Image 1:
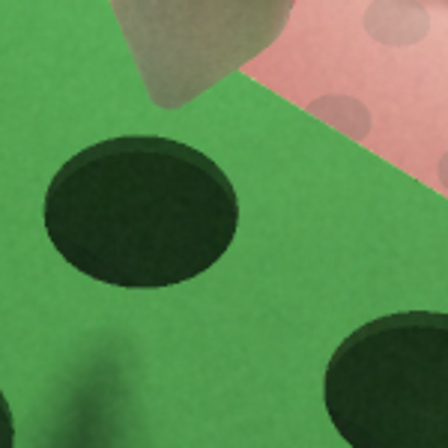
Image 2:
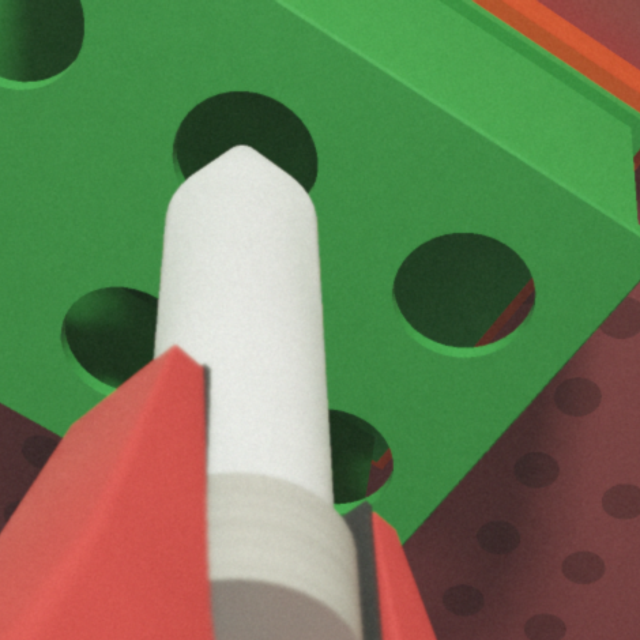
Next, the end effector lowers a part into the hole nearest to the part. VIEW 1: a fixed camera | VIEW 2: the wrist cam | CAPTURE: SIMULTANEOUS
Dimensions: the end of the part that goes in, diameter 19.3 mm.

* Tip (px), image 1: [168, 90]
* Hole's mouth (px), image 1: [141, 210]
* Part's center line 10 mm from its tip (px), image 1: [185, 33]
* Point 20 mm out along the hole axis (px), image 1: [145, 87]
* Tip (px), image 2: [242, 162]
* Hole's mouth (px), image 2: [244, 161]
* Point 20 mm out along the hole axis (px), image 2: [220, 226]
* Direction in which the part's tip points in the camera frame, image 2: [0.00, -0.66, 0.75]
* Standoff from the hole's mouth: 1.3 cm
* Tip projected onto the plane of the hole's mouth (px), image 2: [257, 122]
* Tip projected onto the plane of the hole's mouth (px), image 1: [165, 169]
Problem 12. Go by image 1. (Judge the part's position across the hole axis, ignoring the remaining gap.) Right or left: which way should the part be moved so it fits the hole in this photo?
left
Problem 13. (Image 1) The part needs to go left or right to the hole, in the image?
Left
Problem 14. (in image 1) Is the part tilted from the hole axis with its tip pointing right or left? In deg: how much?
Left, 9°
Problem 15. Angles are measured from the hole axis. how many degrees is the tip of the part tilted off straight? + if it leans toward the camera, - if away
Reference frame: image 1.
-4°
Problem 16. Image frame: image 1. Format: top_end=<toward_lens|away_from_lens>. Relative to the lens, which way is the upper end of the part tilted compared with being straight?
top_end=toward_lens
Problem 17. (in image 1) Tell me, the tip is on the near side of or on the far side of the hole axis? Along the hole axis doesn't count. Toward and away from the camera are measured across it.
Far side
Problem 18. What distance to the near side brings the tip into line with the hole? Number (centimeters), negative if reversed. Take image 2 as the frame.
-0.6
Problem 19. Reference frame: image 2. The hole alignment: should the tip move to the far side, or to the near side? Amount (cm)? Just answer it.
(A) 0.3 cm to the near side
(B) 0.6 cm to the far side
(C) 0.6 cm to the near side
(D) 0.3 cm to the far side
B
